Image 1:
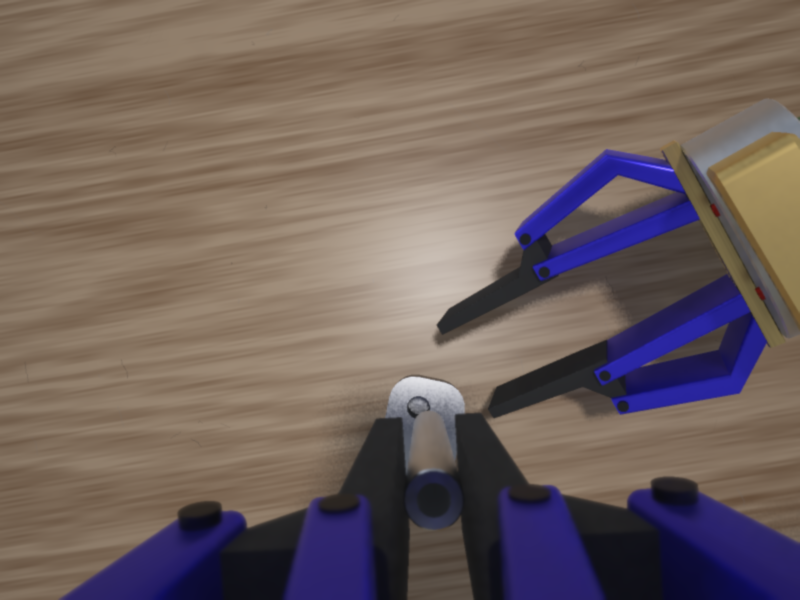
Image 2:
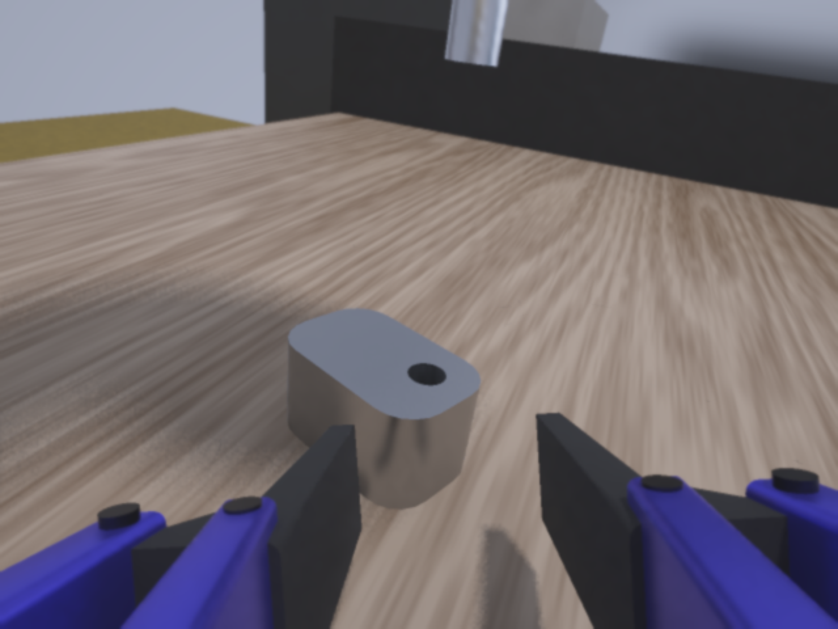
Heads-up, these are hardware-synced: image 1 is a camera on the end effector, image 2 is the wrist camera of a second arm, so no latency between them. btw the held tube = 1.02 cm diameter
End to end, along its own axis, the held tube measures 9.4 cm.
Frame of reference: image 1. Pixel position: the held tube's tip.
(429, 426)
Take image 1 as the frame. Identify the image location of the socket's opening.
(418, 407)
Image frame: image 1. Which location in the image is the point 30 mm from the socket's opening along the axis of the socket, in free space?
(417, 414)
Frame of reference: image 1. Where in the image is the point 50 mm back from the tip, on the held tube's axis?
(430, 453)
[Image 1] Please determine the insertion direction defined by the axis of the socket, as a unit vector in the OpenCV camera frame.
[0.04, 0.08, 1.00]
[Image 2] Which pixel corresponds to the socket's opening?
(426, 374)
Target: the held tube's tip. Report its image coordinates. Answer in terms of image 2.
(471, 62)
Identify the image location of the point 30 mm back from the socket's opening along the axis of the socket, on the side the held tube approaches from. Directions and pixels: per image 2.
(443, 269)
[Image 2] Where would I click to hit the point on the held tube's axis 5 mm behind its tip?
(475, 32)
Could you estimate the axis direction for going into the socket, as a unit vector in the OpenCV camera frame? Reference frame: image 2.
[-0.12, 0.88, 0.46]
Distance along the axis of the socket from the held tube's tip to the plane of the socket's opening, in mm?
75 mm
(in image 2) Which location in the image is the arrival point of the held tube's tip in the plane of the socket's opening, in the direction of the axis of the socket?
(422, 382)
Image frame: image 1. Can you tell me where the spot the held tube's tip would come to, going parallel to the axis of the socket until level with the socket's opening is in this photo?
(427, 404)
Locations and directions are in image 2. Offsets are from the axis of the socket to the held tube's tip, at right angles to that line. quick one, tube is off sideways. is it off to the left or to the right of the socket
to the left
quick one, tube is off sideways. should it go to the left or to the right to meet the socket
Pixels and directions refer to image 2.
to the right
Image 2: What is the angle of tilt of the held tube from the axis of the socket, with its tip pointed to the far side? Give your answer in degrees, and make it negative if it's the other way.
0
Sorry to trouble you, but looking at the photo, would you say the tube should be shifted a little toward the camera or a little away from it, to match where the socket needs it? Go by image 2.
away
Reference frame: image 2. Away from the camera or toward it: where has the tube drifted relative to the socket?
Toward it
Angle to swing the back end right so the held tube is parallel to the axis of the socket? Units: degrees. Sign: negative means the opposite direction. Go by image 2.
0
